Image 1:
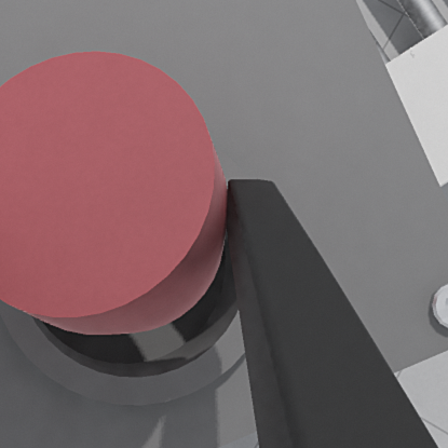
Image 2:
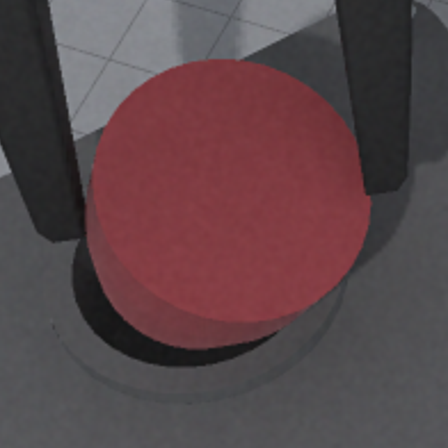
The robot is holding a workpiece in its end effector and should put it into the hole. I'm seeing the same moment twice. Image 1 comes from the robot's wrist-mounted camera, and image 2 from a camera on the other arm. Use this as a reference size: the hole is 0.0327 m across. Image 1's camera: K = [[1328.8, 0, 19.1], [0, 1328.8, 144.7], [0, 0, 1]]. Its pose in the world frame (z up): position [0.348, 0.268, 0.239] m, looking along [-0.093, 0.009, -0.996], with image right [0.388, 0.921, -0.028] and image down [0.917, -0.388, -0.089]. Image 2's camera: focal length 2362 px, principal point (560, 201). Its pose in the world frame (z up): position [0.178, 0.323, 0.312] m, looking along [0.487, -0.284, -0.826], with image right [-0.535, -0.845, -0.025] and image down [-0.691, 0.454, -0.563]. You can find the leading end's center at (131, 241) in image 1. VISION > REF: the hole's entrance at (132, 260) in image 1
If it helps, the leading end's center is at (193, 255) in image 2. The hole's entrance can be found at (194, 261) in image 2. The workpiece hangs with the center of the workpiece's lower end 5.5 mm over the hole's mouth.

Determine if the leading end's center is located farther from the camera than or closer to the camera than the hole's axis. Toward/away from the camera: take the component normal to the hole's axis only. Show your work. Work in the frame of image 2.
Leading end at (193, 255), hole at (194, 261)
Gap along the axis ≈ 5.5 mm
Pushed straight in, it lands at (199, 277)
Its miss has a component of 16.5 px closer to the camera
Scale that way ≈ 6.21 px/mm
Offset = 16.5 / 6.21 = 2.7 mm
=> closer
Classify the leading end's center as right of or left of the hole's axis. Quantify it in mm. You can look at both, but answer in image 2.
0.0 mm
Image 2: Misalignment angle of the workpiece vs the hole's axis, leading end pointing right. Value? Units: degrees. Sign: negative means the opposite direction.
-16
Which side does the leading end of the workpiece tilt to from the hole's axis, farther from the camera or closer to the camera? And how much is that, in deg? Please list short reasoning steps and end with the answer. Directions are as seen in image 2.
Leading end at (193, 255)
20 mm back along its center line: (224, 204)
If it were straight, that would be at (168, 167)
The difference has a component of 41.5 px closer to the camera
At about 6.54 px/mm, that's 41.5 / 6.54 = 6.3 mm
Its back end leans asin(6.3 / 20) = 18° that way, so its leading end points farther from the camera
=> farther, 18°
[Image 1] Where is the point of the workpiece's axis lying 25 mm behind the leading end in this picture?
(77, 181)
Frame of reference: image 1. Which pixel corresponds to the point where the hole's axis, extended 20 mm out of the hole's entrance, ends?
(141, 260)
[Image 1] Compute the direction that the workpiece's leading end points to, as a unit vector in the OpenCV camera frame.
[0.34, 0.35, 0.87]
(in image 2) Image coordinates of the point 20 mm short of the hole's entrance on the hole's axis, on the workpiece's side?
(170, 176)
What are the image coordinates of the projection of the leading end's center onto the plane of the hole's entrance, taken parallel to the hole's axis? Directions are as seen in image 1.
(129, 242)
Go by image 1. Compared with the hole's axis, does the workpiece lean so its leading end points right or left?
right
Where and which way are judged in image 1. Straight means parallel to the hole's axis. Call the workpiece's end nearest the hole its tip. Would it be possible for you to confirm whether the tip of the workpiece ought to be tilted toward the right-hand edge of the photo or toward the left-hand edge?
It ought to be tilted toward the left-hand edge.
